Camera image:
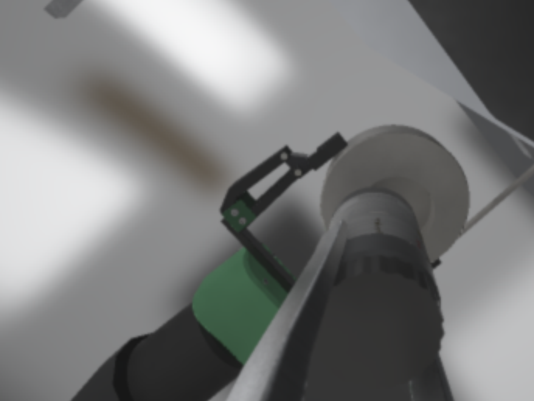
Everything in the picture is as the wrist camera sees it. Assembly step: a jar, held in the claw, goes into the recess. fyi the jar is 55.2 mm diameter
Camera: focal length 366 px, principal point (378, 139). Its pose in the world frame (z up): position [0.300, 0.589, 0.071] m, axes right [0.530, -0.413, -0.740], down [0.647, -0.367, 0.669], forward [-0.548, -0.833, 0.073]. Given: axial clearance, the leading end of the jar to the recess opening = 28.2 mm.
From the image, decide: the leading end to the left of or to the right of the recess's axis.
left

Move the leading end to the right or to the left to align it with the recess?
right

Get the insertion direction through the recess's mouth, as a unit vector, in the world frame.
[-0.70, -0.71, -0.02]

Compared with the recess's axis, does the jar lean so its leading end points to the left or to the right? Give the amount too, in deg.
right, 2°

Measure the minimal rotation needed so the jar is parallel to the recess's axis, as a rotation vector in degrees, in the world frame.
[-1, 1, -2]

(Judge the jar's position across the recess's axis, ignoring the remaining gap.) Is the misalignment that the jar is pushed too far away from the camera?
No

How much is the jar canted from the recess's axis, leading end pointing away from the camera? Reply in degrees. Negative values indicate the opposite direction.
1

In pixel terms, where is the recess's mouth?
(396, 214)

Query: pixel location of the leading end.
(373, 226)

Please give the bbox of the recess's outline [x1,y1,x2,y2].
[356, 176, 434, 249]

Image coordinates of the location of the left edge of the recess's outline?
(357, 221)

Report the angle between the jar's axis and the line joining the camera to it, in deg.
25°

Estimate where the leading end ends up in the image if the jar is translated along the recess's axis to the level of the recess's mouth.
(371, 209)

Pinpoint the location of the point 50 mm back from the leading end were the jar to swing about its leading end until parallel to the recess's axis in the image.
(378, 270)
